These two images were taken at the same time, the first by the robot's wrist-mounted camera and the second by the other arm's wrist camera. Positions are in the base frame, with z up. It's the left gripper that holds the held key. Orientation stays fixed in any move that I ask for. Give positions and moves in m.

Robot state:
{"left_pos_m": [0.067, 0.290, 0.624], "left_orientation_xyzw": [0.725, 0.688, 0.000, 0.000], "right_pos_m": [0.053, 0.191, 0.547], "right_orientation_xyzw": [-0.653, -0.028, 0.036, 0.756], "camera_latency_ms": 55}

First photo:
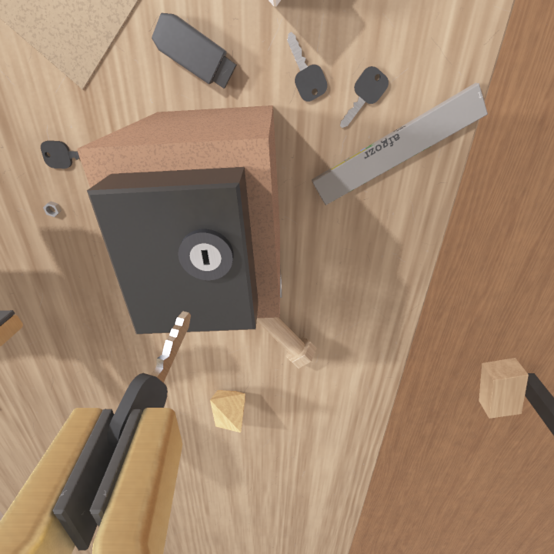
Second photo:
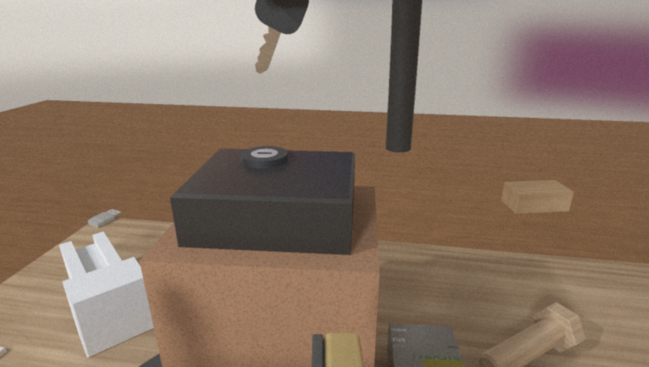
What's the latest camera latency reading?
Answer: 55 ms
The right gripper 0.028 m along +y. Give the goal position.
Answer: [0.053, 0.219, 0.547]
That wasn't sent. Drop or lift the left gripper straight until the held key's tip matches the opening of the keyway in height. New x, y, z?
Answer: [0.067, 0.290, 0.588]
